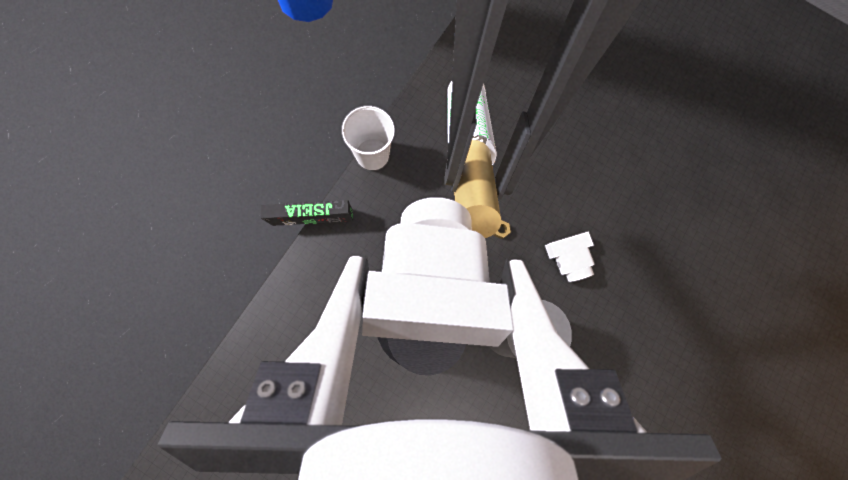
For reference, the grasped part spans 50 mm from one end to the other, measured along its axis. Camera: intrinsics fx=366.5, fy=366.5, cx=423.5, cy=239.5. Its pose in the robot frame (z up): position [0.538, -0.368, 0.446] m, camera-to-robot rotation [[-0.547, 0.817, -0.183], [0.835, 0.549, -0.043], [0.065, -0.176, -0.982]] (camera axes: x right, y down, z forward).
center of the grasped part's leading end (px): (436, 221)
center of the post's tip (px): (478, 222)
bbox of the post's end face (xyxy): [455, 205, 501, 239]
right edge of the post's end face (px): (501, 222)
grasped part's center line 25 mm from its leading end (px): (435, 270)
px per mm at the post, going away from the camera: 1.7
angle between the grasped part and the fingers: 10°
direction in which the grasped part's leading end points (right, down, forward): [0.02, -0.81, 0.59]
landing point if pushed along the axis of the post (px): (436, 216)
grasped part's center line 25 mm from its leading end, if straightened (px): (434, 263)

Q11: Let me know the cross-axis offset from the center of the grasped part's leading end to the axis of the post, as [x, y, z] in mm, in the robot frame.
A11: [-8.1, 17.0, -0.8]

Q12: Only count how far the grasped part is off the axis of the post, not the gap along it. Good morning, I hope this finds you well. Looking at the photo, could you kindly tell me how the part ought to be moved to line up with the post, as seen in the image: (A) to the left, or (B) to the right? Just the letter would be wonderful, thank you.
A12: B

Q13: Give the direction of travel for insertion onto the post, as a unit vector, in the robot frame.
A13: [-0.72, -0.37, -0.58]

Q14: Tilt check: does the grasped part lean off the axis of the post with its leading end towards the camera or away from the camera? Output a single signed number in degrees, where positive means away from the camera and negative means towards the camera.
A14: -10

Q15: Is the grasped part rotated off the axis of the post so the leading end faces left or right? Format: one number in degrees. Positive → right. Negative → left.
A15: 0

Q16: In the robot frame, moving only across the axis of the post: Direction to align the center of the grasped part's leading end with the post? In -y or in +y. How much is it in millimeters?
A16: 17.0 mm +y

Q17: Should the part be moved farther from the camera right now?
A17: Yes

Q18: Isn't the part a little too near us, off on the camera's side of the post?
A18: Yes
